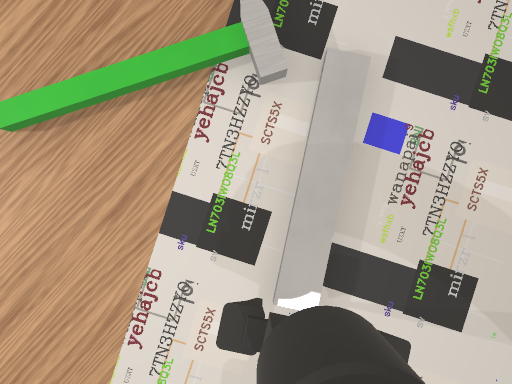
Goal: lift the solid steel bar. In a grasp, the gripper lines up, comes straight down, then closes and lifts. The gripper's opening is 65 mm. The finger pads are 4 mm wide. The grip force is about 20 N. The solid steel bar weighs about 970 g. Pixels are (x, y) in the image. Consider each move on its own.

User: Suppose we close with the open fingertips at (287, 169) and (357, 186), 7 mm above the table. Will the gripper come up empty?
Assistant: No.

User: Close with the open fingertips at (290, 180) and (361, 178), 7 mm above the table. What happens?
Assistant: It's held firmly, and lifts cleanly.

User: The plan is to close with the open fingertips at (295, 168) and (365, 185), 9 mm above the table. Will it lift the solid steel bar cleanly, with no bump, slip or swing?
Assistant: Yes.
